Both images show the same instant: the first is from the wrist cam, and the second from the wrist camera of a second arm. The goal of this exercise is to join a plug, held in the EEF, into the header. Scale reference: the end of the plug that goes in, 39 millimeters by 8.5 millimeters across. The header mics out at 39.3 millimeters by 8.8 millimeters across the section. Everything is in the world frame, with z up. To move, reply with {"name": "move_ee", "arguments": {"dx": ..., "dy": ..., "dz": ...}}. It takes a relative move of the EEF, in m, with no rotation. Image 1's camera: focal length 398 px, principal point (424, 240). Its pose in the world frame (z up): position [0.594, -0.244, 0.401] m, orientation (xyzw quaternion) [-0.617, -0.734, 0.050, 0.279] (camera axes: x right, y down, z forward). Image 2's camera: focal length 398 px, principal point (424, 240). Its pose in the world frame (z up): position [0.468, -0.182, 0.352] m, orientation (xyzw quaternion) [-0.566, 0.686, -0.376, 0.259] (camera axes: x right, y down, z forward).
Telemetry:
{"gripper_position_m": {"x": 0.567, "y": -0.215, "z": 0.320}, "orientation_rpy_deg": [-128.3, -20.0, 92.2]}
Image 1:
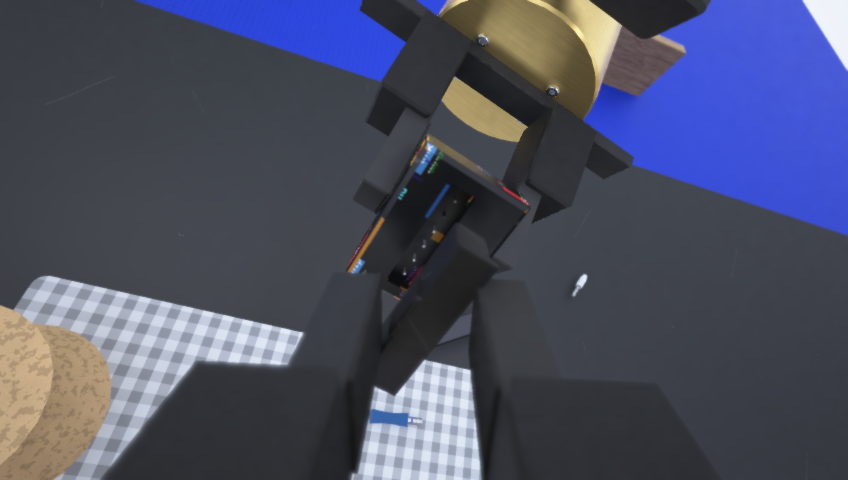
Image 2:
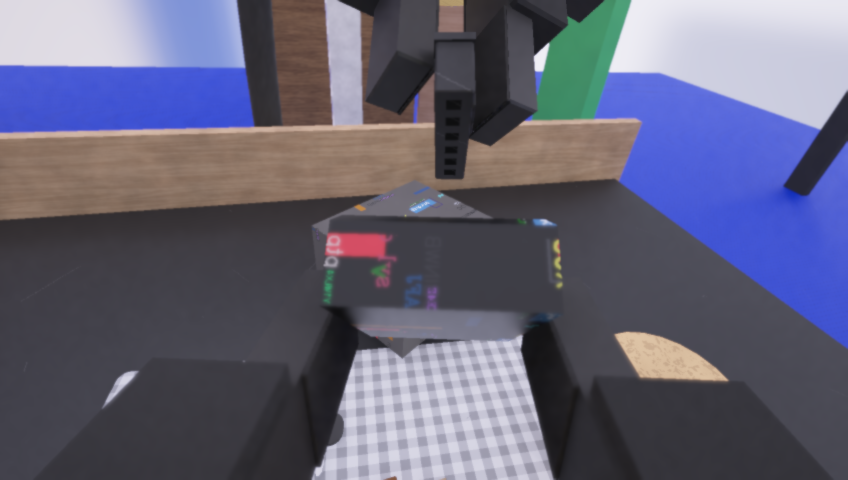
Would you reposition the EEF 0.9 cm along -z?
{"name": "move_ee", "arguments": {"dx": 0.000, "dy": 0.000, "dz": -0.009}}
